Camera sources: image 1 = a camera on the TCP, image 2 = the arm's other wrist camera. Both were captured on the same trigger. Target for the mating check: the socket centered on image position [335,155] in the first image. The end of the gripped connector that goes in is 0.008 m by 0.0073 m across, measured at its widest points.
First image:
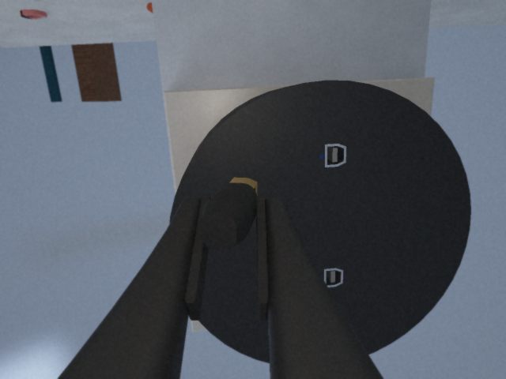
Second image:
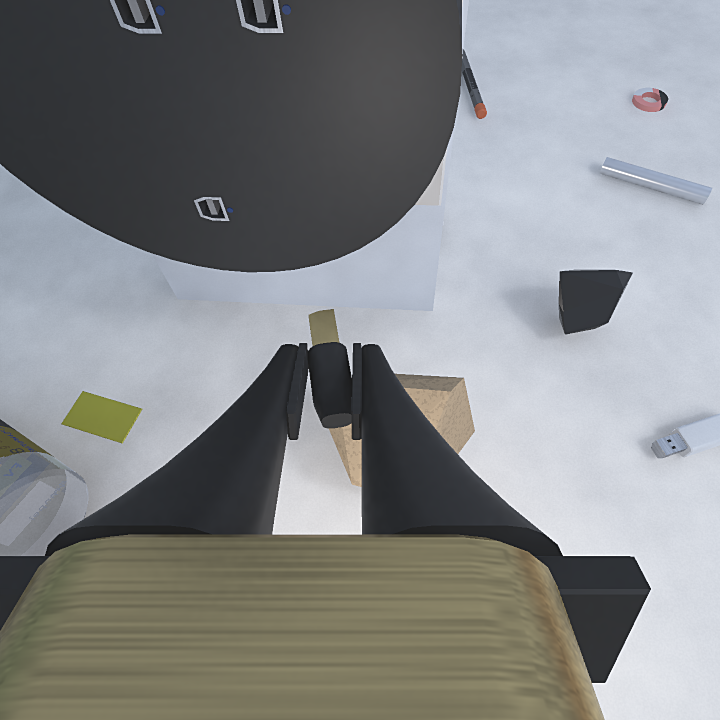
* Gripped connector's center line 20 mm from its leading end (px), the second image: (330,378)
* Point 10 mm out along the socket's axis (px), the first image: (343,159)
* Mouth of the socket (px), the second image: (211,209)
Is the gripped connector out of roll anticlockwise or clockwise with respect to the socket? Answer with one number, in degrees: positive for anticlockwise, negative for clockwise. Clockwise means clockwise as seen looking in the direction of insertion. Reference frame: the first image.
-3
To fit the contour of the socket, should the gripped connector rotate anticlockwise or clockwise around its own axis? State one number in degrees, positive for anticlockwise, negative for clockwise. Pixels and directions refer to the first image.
3
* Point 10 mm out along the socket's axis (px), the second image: (204,230)
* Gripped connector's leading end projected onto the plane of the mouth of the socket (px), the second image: (339,210)
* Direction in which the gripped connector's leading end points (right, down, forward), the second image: [-0.16, -0.84, 0.52]
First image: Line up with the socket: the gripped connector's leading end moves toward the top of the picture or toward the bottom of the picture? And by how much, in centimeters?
Up, 0.32 cm
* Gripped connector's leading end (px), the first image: (245,190)
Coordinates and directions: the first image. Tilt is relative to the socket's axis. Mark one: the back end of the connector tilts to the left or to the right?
left
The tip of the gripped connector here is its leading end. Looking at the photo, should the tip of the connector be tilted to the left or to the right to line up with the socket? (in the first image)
To the left.
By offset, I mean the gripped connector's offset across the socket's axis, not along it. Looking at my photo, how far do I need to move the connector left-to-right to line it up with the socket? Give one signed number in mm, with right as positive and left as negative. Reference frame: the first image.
+43.5 mm
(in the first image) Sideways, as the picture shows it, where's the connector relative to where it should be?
Too far left
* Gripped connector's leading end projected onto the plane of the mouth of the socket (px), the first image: (238,164)
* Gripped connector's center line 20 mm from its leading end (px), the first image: (231,212)
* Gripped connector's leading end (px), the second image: (321,318)
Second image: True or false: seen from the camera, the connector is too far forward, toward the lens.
True
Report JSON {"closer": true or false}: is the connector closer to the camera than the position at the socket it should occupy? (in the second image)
{"closer": true}
